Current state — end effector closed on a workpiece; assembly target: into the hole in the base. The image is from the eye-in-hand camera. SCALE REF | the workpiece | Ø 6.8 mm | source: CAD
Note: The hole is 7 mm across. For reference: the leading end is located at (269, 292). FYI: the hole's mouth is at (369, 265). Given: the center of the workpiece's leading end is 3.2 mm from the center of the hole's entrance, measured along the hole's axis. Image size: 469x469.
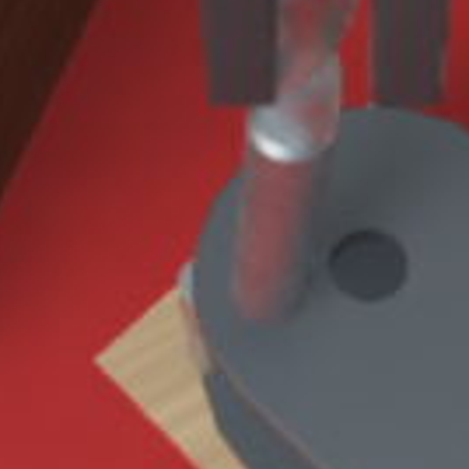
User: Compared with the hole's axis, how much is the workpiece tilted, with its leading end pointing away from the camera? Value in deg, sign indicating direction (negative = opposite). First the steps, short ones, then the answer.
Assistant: Leading end at (269, 292)
50 mm back along its center line: (305, 18)
If it were straight, that would be at (256, 15)
The difference has a component of 2.3 px towards the camera
At about 12.57 px/mm, that's 2.3 / 12.57 = 0.2 mm
Its rear end leans asin(0.2 / 50) = 0° that way
Final answer: 0
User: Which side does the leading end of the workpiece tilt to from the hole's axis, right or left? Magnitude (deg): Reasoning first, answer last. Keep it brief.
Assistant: Leading end at (269, 292)
50 mm back along its center line: (305, 18)
If it were straight, that would be at (256, 15)
The difference has a component of 49.1 px right
At about 14.34 px/mm, that's 49.1 / 14.34 = 3.4 mm
Its rear end leans asin(3.4 / 50) = 4° that way, so its leading end points left
Final answer: 4 degrees left
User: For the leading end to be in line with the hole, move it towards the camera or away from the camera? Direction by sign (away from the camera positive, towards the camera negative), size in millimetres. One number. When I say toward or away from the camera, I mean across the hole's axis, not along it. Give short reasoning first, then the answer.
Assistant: Leading end at (269, 292), hole at (369, 265)
Gap along the axis ≈ 3.2 mm
Pushed straight in, it lands at (270, 306)
Its miss has a component of 40.8 px towards the camera
Scale that way ≈ 10.52 px/mm
Offset = 40.8 / 10.52 = 3.9 mm
Final answer: +3.9
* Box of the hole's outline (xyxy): [330, 229, 408, 301]
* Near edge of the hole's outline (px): (369, 302)
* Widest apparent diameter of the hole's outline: 79 px
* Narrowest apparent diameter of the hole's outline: 72 px
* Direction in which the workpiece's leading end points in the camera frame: [-0.07, 0.50, 0.86]
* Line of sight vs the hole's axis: 23 degrees
